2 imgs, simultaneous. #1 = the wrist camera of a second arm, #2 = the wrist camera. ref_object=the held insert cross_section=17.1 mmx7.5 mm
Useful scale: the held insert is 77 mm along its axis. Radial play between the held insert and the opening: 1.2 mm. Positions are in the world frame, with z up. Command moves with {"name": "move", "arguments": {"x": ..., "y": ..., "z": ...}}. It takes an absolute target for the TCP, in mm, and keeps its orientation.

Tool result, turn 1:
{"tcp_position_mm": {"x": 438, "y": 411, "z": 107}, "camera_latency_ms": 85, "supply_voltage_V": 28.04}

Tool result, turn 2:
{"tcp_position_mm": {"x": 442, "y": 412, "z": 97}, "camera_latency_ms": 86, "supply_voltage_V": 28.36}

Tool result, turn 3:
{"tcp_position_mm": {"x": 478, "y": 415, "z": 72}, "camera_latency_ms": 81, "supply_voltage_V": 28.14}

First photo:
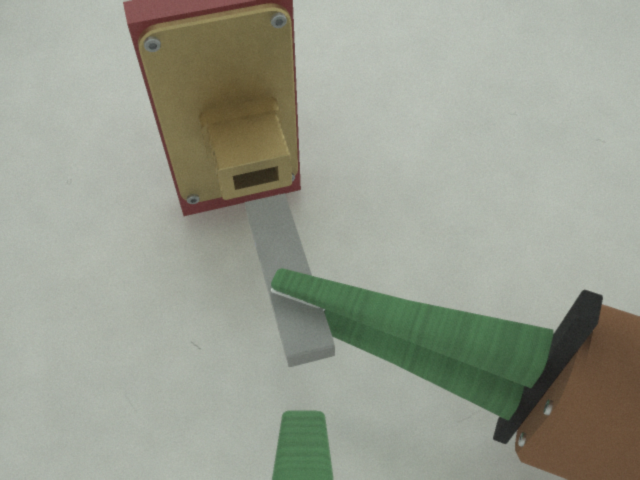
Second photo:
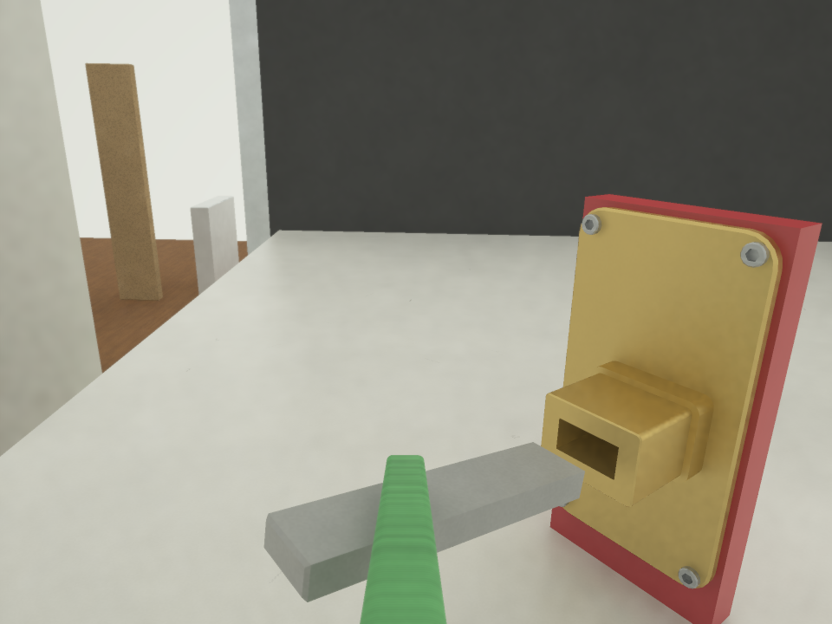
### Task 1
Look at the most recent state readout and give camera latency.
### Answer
81 ms

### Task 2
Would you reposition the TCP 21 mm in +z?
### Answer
{"name": "move", "arguments": {"x": 478, "y": 415, "z": 93}}

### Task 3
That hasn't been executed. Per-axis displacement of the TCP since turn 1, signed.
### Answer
{"x": 40, "y": 4, "z": -35}
